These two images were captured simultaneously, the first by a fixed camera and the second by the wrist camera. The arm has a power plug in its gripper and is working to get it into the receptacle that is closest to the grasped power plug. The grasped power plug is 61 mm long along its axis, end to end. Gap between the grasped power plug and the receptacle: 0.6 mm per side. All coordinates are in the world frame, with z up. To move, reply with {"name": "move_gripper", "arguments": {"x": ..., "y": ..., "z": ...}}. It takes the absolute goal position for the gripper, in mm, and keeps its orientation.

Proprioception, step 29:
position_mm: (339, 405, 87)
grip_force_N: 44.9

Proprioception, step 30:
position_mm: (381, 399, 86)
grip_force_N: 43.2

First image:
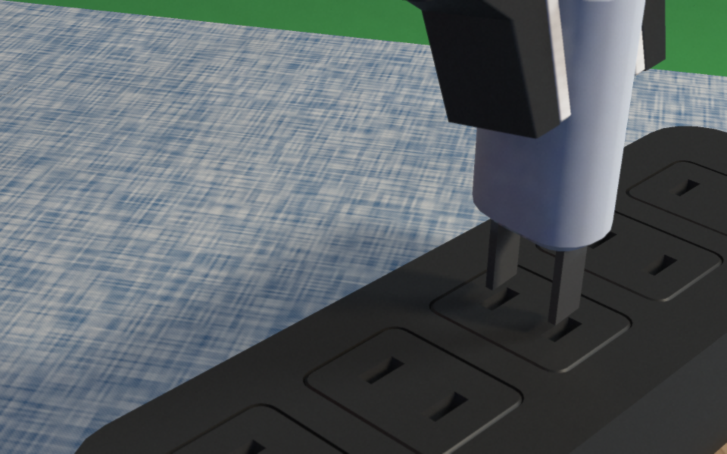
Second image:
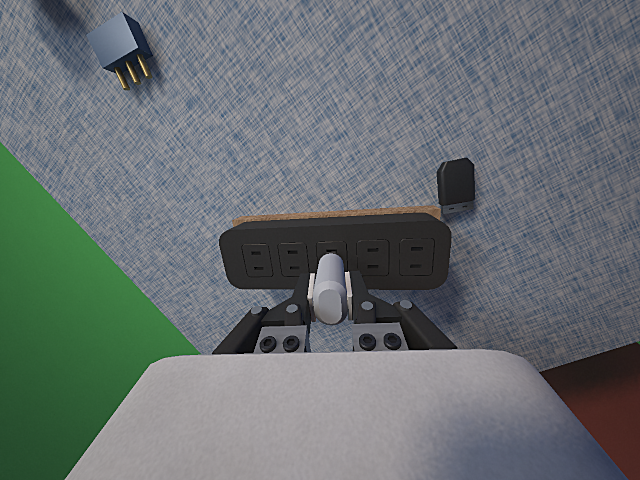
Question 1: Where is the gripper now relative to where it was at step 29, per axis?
(42, -6, -1)
